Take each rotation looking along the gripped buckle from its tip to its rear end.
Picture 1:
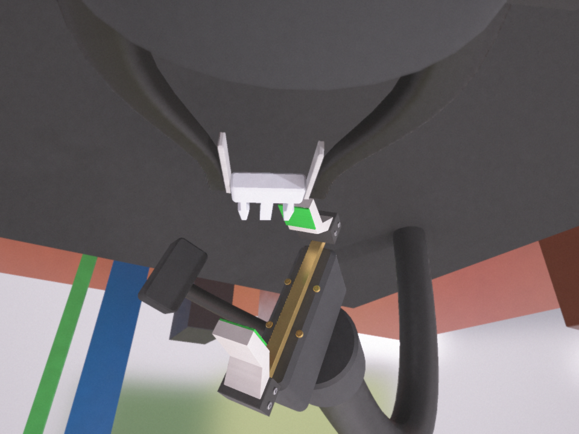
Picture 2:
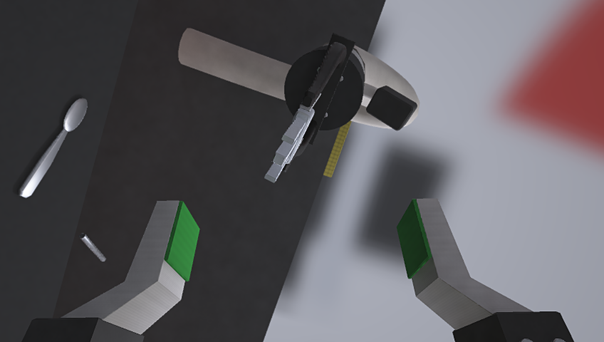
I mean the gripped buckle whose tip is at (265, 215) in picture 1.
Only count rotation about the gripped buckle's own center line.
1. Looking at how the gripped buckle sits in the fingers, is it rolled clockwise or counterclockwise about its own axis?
clockwise
